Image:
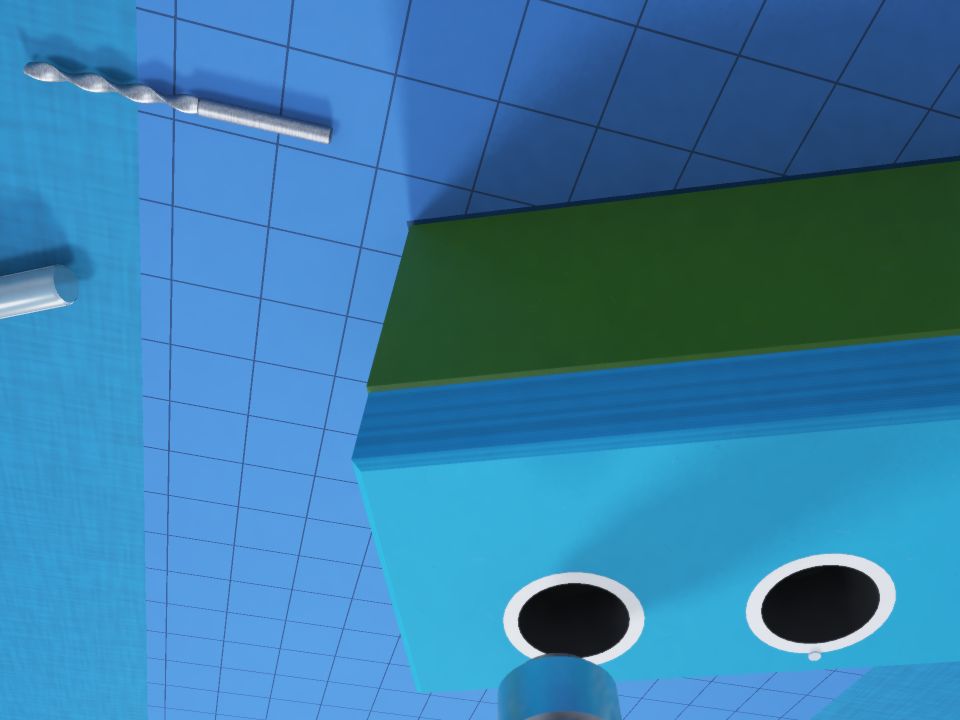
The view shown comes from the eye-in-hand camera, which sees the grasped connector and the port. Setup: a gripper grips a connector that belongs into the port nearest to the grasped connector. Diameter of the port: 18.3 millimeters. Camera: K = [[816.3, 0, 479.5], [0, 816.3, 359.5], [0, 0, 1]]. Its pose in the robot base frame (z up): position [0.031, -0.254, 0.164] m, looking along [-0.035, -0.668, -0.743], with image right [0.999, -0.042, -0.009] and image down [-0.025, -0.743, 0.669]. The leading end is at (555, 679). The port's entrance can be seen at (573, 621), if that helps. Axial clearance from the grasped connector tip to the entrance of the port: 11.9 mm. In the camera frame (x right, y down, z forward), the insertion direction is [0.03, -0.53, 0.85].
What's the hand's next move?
Shift the connector 3.4 mm right and 1.5 mm away from the camera. Then push it straight in.
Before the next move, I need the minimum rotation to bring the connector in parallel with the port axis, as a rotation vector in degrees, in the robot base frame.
[0, -2, 0]
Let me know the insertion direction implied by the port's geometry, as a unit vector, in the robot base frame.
[0.02, -0.17, -0.98]
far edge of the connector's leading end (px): (557, 704)
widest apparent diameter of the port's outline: 112 px
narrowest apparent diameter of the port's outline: 75 px
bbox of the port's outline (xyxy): [517, 582, 629, 658]
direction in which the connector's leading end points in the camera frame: [0.00, -0.53, 0.85]
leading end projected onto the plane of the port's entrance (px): (552, 616)
